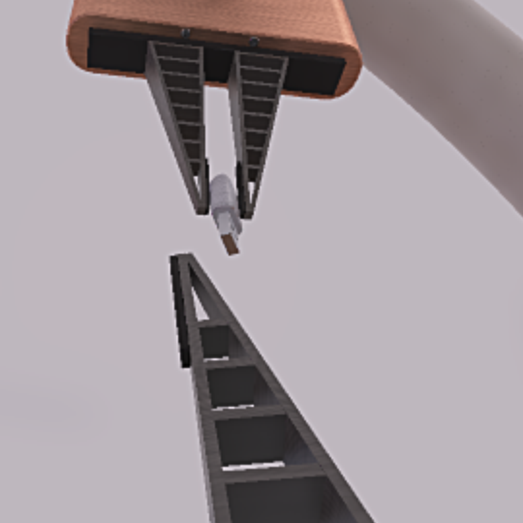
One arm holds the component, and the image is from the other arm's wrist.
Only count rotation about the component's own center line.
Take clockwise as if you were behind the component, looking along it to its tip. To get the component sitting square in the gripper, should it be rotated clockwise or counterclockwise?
counterclockwise
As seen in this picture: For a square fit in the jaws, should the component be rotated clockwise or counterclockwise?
clockwise
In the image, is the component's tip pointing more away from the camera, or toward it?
toward
